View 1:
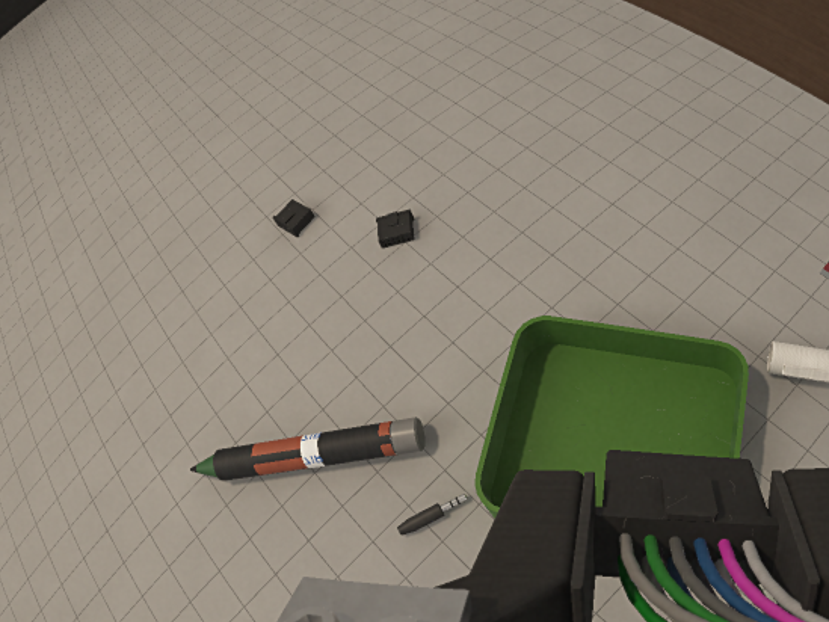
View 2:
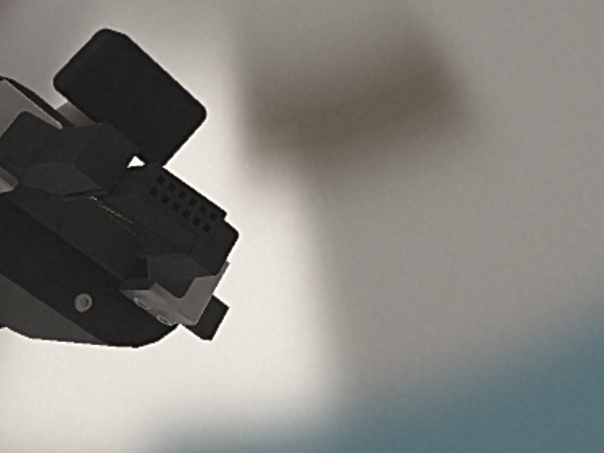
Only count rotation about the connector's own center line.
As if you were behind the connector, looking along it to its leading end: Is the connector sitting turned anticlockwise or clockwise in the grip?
Clockwise
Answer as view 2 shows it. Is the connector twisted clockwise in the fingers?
No
